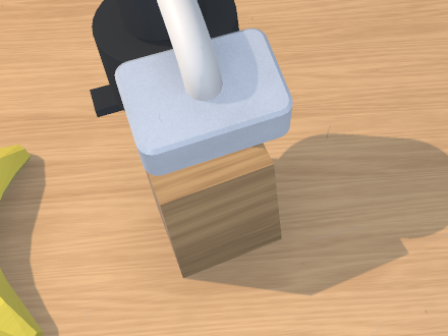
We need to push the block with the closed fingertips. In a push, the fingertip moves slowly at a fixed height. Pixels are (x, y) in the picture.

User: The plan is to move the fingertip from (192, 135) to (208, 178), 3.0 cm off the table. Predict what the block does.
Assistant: It slides along with almost no turn.
